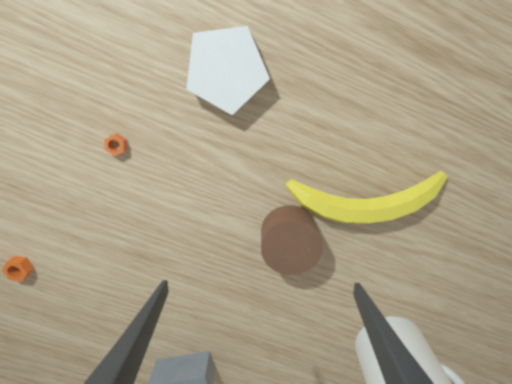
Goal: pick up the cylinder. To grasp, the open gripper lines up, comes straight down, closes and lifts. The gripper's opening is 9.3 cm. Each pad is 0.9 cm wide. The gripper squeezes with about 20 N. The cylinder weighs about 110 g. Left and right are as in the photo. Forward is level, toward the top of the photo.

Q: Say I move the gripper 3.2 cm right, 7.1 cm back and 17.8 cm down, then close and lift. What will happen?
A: It's held firmly, and lifts cleanly.

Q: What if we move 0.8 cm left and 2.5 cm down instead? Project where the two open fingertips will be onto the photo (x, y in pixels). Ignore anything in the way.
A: (166, 258) and (328, 260)

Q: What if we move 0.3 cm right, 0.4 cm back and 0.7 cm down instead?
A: (178, 282) and (355, 284)

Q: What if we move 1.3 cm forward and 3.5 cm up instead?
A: (141, 312) and (380, 315)
